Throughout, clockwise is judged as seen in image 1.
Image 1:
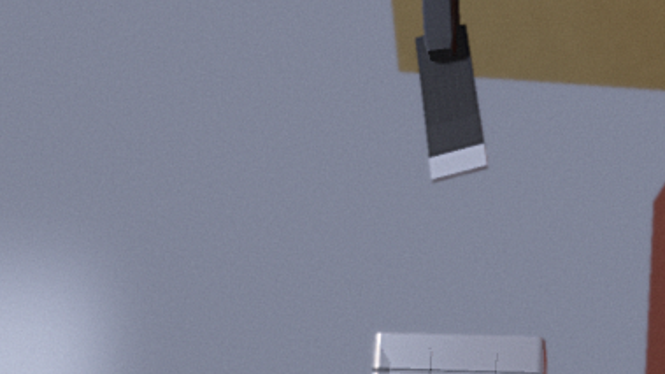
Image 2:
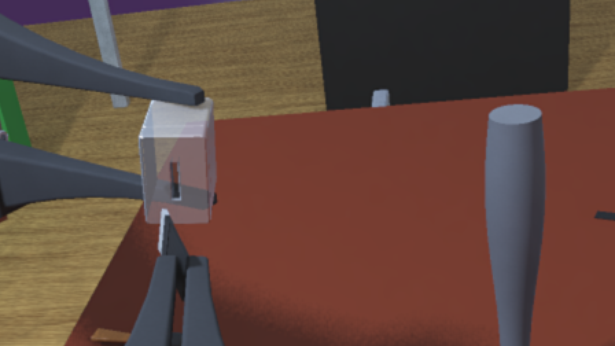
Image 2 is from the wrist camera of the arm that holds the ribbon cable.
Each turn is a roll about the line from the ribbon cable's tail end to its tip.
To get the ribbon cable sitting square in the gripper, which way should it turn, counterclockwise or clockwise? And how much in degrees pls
clockwise, 5 deg
